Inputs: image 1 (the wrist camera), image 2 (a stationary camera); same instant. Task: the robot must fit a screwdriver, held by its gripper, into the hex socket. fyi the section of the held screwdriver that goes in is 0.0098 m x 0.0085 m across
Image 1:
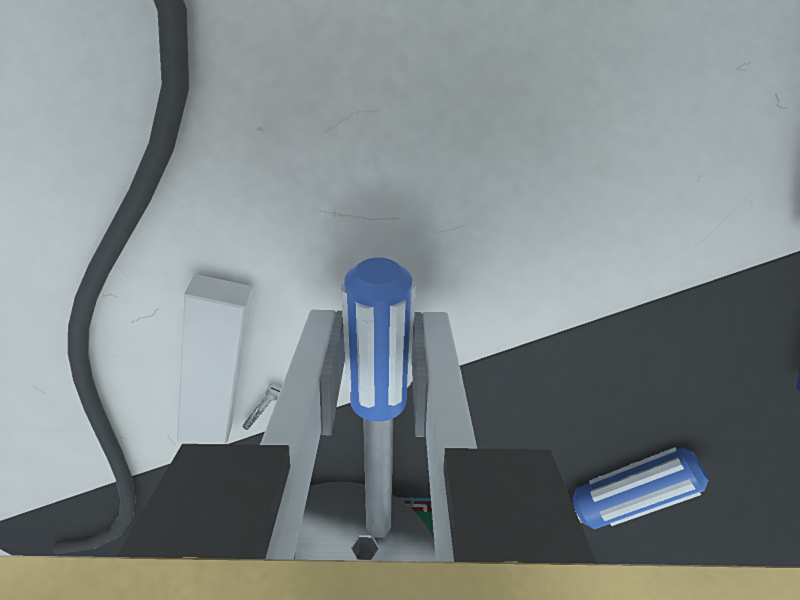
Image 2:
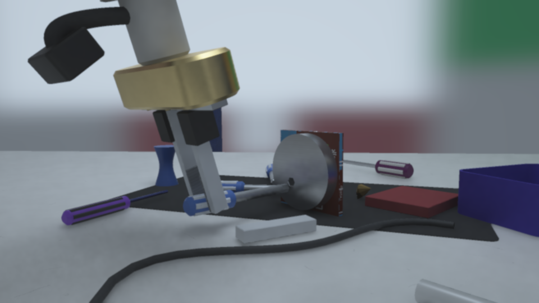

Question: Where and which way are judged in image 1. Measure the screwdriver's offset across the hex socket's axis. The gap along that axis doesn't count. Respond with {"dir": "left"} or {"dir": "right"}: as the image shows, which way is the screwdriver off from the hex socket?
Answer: {"dir": "right"}

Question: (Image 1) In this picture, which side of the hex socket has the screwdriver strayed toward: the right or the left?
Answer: It has strayed toward the right.

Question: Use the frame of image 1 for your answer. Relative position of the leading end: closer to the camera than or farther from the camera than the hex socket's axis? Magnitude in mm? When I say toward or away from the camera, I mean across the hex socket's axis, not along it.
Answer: 6.6 mm farther

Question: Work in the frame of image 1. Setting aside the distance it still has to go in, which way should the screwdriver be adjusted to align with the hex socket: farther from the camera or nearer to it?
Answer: Nearer

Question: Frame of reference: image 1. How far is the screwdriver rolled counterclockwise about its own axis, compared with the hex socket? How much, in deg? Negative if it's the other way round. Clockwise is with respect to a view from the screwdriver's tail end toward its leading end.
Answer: 0
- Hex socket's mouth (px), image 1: (365, 547)
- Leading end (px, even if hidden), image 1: (378, 528)
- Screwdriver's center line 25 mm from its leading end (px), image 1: (378, 493)
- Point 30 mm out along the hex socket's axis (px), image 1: (363, 505)
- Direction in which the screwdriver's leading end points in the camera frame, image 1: [-0.02, 0.78, 0.63]
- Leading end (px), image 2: (286, 187)
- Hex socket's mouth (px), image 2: (291, 182)
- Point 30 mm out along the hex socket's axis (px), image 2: (271, 185)
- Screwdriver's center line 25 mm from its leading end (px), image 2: (269, 190)
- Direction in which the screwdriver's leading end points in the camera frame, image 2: [0.75, -0.08, 0.66]
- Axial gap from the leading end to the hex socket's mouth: 2.3 mm
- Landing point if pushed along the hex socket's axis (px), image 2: (288, 187)
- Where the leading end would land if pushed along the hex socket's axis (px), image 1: (378, 531)

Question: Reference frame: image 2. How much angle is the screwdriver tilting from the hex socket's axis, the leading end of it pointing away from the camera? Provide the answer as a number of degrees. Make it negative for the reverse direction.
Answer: 0
